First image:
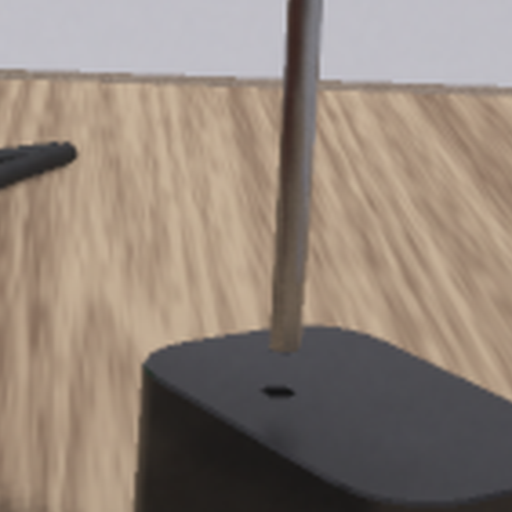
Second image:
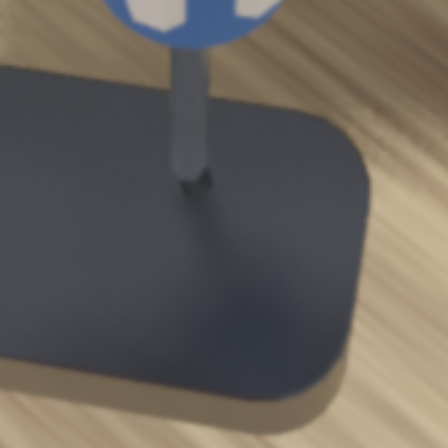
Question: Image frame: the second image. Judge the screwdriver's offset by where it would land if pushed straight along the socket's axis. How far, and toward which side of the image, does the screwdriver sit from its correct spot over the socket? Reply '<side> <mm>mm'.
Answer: left 0.7mm
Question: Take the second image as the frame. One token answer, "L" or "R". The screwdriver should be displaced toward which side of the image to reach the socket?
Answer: R
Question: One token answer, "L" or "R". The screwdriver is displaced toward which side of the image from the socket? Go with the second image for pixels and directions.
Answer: L
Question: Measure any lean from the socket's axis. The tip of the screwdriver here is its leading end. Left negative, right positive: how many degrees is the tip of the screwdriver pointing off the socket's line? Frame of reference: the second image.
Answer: -3°
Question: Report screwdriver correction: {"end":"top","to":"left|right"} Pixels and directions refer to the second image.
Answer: {"end":"top","to":"left"}
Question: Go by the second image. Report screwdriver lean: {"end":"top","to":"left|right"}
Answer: {"end":"top","to":"right"}
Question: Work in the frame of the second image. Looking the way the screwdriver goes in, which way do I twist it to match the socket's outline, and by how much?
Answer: Clockwise, 12°
